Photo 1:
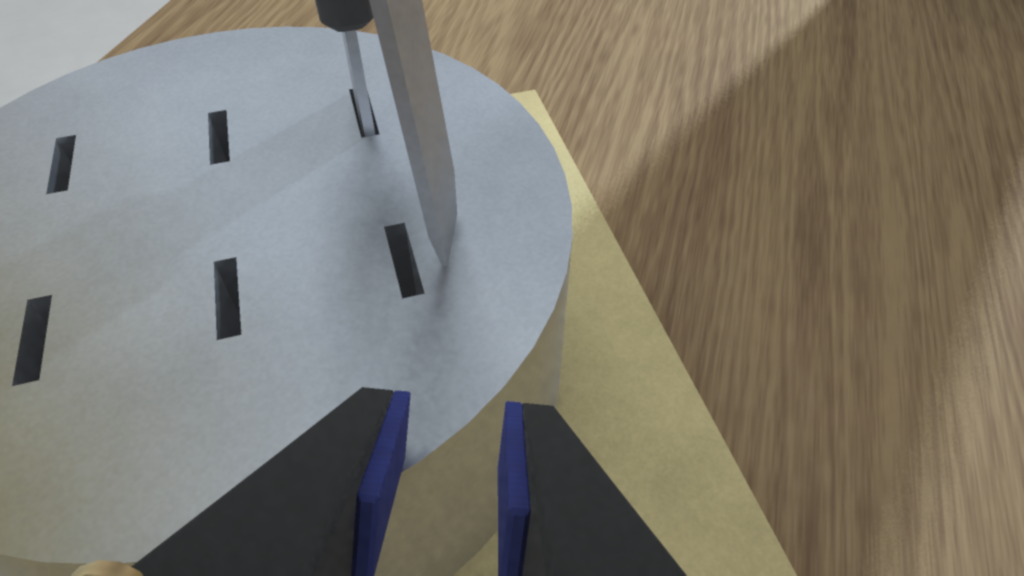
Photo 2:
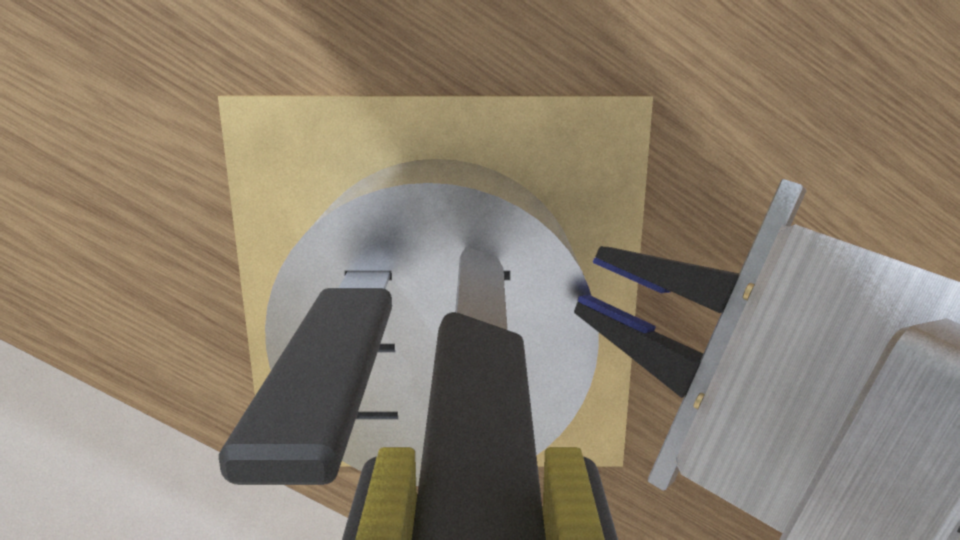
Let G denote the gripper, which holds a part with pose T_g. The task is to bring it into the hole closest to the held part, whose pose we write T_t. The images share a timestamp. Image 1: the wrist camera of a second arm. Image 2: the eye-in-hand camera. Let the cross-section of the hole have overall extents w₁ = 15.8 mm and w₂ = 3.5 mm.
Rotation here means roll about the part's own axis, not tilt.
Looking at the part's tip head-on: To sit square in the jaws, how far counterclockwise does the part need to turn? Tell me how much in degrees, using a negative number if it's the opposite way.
-21
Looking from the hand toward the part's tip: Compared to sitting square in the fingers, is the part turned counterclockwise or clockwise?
Clockwise
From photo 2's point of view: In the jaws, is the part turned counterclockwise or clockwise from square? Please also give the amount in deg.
21 degrees clockwise
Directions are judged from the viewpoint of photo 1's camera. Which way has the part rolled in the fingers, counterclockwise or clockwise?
Clockwise
